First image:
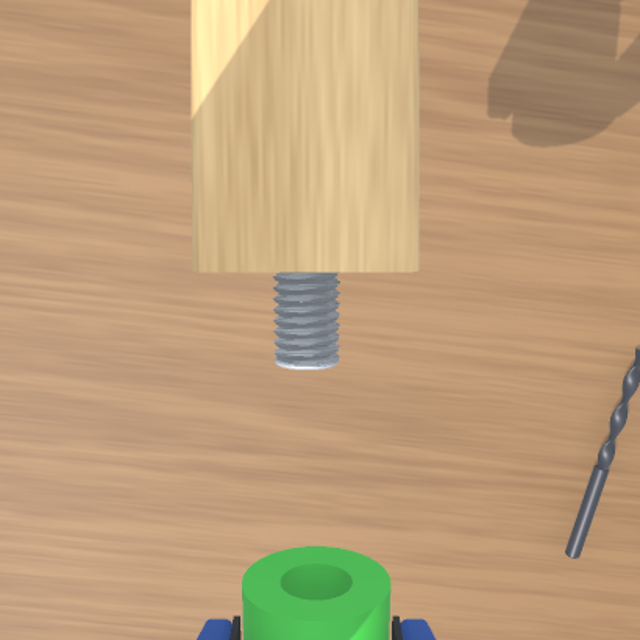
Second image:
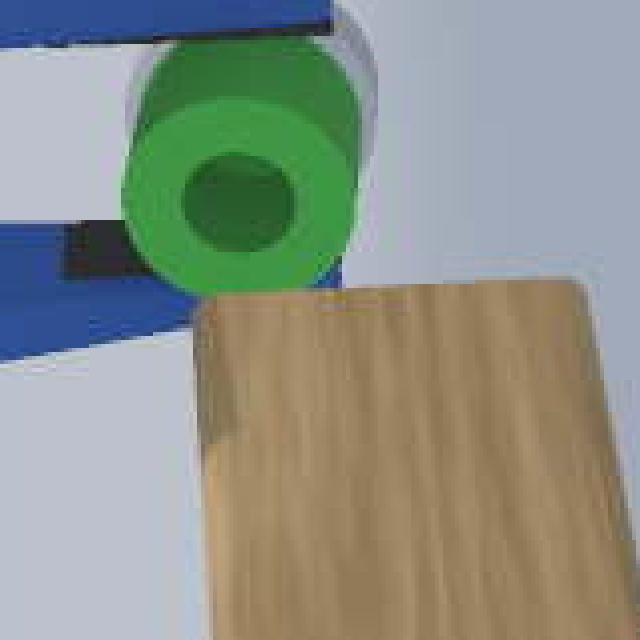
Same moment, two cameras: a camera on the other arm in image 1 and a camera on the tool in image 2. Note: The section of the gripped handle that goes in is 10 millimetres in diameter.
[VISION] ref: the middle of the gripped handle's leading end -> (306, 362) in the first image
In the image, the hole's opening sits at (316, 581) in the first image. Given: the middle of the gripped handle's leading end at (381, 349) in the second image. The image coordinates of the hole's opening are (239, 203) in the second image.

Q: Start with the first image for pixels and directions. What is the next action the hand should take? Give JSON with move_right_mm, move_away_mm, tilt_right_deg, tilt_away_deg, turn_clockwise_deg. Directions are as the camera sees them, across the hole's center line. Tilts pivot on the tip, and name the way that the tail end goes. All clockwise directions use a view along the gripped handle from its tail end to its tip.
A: {"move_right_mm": 1.4, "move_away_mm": -13.9, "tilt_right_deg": 0, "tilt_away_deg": -5, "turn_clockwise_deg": 0}
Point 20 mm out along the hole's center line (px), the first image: (316, 455)
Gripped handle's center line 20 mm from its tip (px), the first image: (306, 227)
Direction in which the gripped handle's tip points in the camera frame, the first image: [0.00, 0.96, 0.28]
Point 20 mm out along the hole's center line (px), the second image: (223, 311)
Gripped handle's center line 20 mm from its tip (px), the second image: (397, 481)
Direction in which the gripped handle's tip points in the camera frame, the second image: [-0.10, -0.50, 0.86]
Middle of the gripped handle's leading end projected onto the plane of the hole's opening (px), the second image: (388, 188)
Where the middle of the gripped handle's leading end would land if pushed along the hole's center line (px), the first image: (307, 537)
